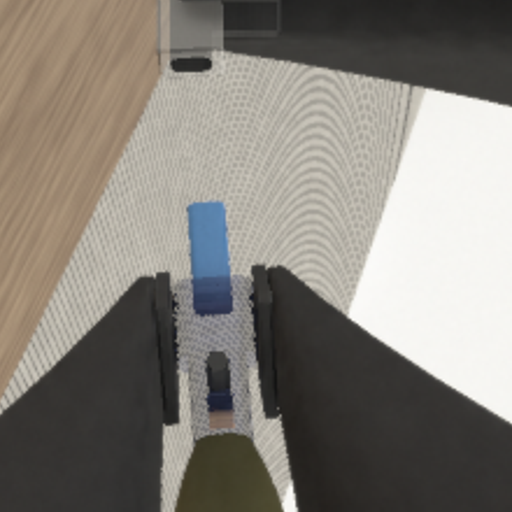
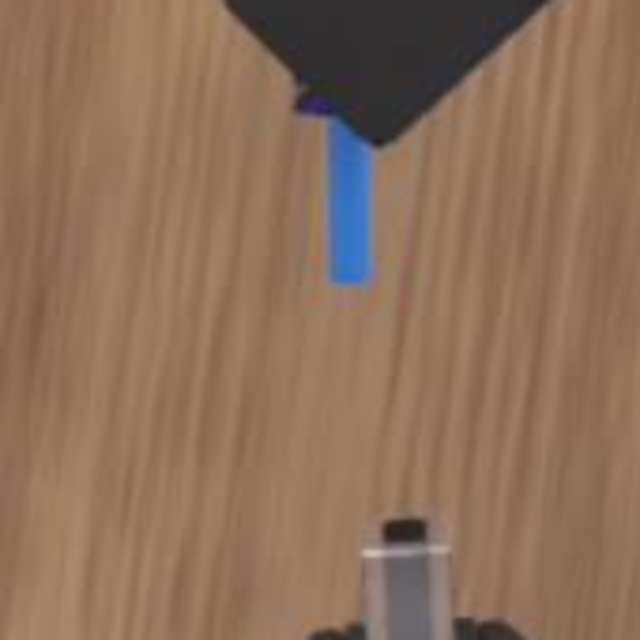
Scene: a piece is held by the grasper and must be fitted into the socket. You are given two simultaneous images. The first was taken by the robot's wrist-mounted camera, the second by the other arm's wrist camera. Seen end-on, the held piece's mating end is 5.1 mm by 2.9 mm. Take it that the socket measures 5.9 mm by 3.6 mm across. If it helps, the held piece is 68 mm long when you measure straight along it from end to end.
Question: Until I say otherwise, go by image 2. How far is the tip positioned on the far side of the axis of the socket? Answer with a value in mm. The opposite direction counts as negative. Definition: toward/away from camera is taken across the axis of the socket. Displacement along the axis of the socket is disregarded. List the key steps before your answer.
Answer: Image 2: tip at (349, 275), socket at (404, 530)
Image 1: tip at (205, 207), socket at (191, 65)
Let g be the gap along the axis, d the offset away from image 2's camera, and s the offset to the right in image 2
s ≈ -3.1 mm
In image 2 it looks 19.0 mm out along the axis: 0.95 g + 0.32 d = 19.0
In image 1 it looks 1.7 mm across the axis (right is positive): -1.0 d - 0.05 s = 1.7
Solving: g = 20.5 mm, d = -1.5 mm
Answer: -1.5
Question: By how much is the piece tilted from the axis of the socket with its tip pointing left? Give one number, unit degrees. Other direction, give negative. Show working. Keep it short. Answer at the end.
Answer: Tip at (349, 275)
10 mm back along its center line: (347, 138)
If it were straight, that would be at (340, 137)
The difference has a component of 7.3 px right
At about 13.89 px/mm, that's 7.3 / 13.89 = 0.5 mm
Its rear end leans asin(0.5 / 10) = 3° that way, so its tip points left
Answer: 3
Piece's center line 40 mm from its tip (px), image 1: (226, 490)
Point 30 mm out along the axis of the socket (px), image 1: (194, 260)
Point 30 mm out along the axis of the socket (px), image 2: (383, 140)
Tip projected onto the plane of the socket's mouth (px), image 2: (365, 539)
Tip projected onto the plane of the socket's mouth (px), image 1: (203, 76)
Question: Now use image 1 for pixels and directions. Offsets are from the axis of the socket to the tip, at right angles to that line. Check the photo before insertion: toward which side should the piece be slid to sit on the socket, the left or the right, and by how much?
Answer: The left, 1.7 mm
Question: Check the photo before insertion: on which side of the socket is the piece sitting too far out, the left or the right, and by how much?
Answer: The right, 1.7 mm
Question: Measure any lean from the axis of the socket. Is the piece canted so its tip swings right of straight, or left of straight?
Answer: Left
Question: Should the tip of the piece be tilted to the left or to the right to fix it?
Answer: The tip should be tilted to the right.
